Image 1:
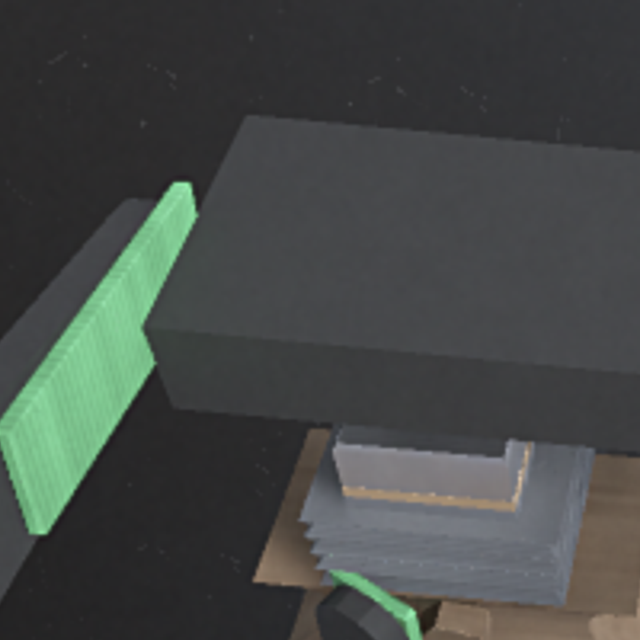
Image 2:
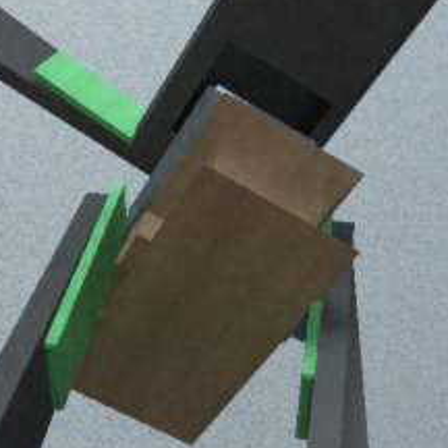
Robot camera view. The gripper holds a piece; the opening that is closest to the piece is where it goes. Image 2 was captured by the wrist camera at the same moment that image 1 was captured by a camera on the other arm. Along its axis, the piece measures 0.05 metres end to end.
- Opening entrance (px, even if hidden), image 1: (440, 327)
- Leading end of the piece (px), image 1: (440, 385)
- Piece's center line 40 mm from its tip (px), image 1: (474, 559)
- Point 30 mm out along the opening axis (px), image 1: (466, 475)
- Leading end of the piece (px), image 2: (239, 151)
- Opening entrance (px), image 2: (250, 117)
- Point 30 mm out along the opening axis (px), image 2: (228, 201)
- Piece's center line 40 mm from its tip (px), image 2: (206, 281)
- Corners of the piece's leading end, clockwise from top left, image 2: (219, 85), (311, 140), (257, 211), (169, 161)
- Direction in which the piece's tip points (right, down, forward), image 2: [0.08, -0.60, 0.79]
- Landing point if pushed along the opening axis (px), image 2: (247, 122)
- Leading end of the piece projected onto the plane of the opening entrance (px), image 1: (429, 326)

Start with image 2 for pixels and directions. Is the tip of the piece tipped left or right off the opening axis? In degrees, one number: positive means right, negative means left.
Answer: 0

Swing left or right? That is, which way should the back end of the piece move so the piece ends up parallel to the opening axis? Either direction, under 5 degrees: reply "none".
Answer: none

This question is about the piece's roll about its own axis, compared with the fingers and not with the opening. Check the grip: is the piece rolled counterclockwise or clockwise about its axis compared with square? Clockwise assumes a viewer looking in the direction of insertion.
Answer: Clockwise

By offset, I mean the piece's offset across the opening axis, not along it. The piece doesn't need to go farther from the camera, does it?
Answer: No, it doesn't.

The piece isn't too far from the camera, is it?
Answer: Yes, it is.

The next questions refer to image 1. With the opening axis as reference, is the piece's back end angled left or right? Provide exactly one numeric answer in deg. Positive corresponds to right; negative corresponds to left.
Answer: 0

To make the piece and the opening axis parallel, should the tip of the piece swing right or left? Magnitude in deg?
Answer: 0 degrees
